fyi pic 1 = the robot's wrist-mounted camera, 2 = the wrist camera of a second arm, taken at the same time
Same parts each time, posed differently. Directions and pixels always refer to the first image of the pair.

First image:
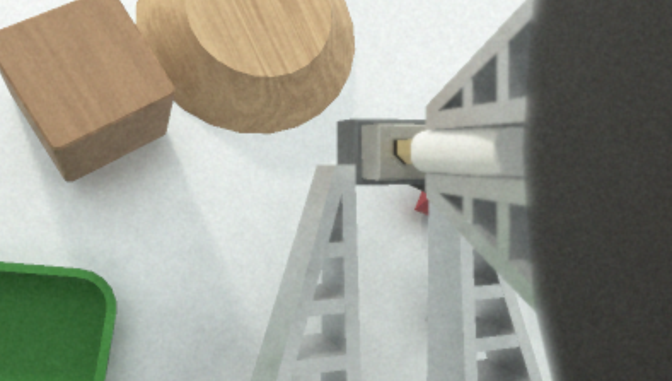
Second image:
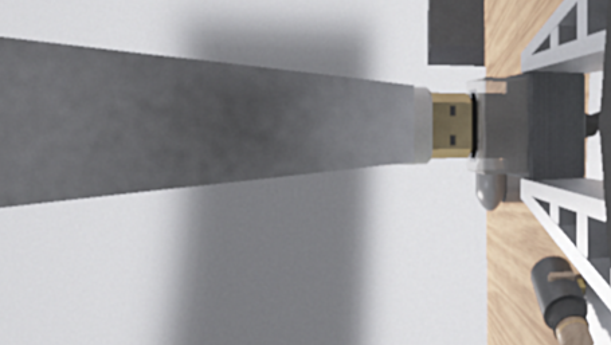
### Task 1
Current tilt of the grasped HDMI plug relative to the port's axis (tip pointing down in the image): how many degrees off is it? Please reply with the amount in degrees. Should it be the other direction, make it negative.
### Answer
0
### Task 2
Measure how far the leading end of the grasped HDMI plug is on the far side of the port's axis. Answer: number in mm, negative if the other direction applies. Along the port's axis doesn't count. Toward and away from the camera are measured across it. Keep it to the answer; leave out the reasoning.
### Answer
0.0
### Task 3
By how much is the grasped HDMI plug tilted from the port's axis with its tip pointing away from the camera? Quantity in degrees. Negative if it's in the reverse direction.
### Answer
0
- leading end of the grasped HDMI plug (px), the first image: x=429, y=151

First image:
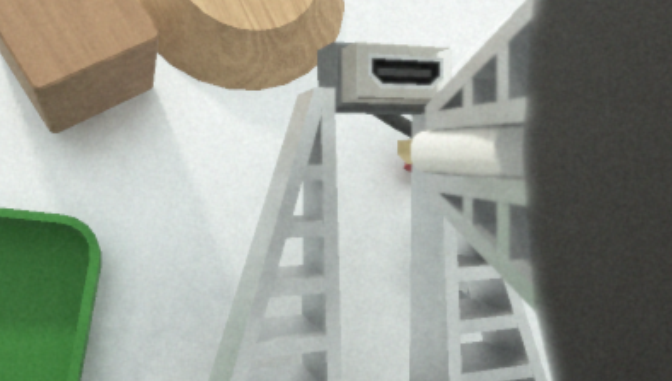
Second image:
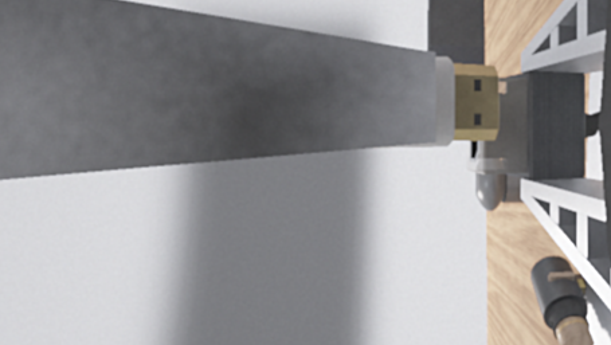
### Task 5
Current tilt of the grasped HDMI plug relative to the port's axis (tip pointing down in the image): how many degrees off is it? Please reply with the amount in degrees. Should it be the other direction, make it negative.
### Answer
0
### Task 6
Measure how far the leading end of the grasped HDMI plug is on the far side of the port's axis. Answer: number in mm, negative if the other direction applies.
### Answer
1.8
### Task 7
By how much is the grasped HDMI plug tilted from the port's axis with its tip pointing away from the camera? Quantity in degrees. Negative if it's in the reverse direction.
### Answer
0
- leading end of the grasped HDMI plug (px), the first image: x=429, y=151

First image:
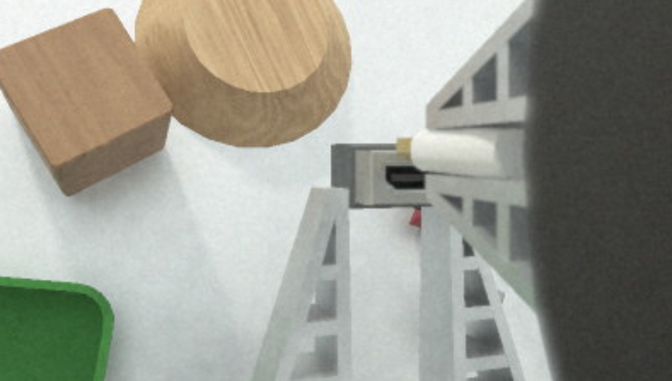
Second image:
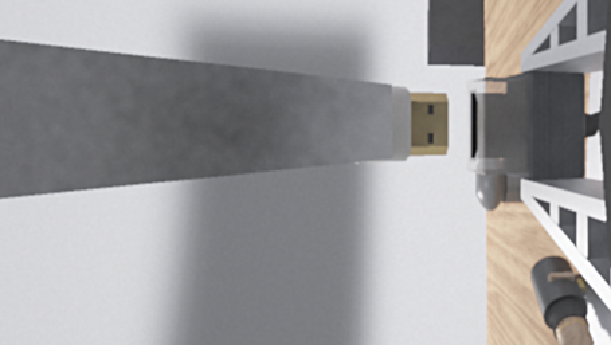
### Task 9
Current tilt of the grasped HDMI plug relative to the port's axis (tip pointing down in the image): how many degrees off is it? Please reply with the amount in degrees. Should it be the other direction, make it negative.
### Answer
-1
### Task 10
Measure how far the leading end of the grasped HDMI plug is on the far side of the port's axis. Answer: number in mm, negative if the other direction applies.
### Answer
0.1
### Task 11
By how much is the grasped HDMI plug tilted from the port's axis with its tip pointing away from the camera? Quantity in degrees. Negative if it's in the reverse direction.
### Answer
0
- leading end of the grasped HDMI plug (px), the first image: x=429, y=149

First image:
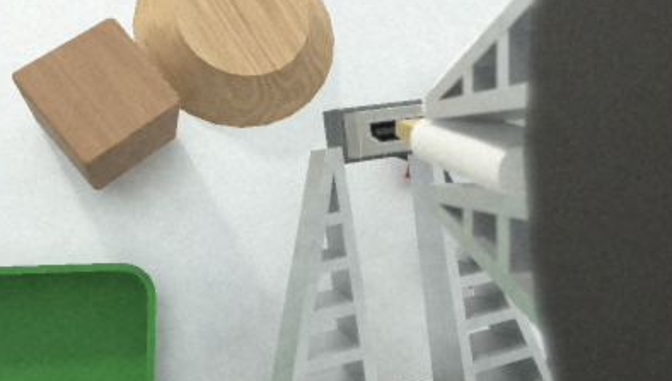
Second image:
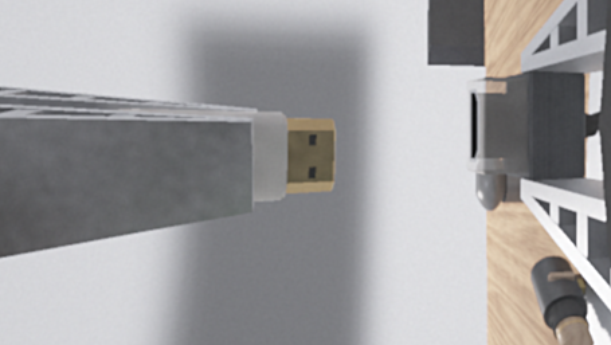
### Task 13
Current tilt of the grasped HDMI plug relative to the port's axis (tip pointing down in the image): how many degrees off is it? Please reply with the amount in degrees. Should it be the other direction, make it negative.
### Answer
-11
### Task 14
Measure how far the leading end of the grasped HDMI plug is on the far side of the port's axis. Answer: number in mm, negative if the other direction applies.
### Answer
-5.7
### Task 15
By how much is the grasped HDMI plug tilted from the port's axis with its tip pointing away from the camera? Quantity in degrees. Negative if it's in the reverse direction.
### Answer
-1
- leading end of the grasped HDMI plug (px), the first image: x=428, y=128

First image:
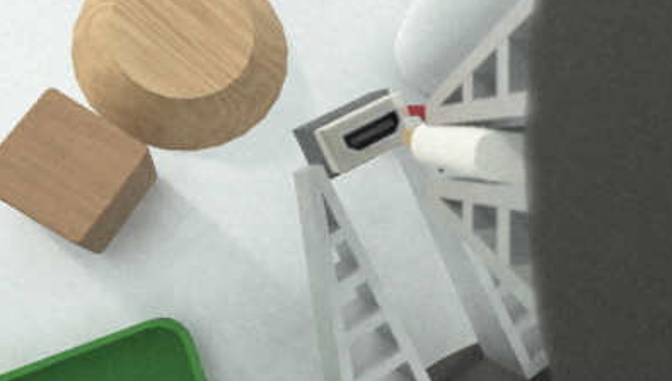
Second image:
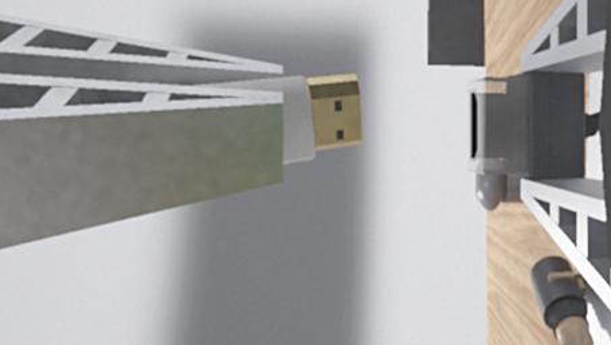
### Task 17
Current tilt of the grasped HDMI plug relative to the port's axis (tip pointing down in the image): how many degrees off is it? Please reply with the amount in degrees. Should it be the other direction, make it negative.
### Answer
-4
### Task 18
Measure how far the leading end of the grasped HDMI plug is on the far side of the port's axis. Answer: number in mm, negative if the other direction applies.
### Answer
4.1
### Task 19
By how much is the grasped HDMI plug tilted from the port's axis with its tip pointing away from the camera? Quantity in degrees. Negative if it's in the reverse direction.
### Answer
7
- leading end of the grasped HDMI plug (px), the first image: x=436, y=142

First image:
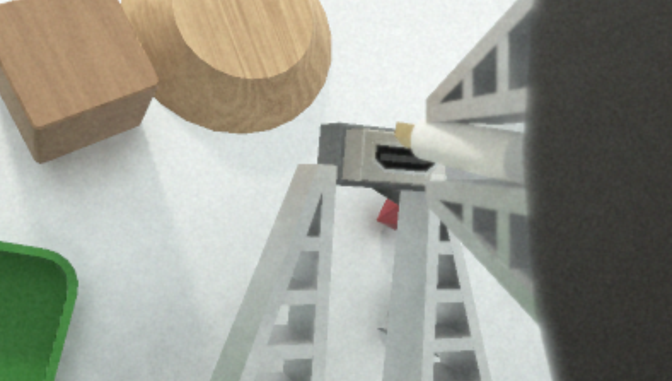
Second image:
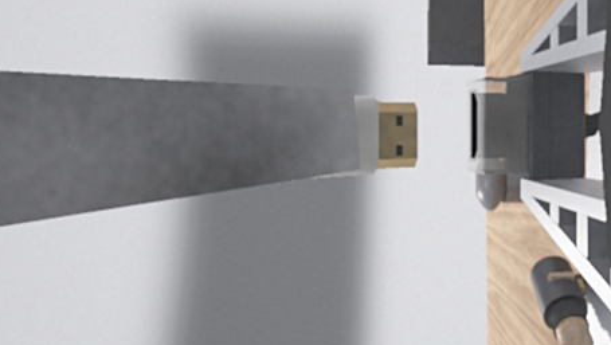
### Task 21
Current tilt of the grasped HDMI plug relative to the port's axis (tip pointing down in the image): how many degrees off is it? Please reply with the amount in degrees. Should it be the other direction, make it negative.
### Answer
-6
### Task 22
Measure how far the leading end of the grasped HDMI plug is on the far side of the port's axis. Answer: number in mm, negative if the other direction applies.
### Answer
-1.6
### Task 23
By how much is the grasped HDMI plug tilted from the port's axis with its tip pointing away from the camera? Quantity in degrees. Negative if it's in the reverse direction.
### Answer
1
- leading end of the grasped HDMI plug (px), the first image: x=426, y=137
